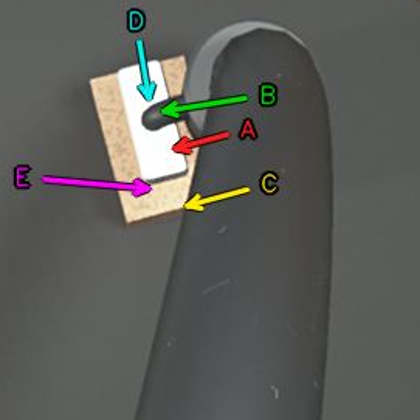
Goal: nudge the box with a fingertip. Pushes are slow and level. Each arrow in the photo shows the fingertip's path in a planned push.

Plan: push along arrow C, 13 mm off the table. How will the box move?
It slides, and turns clockwise by about 25° (seen from above).
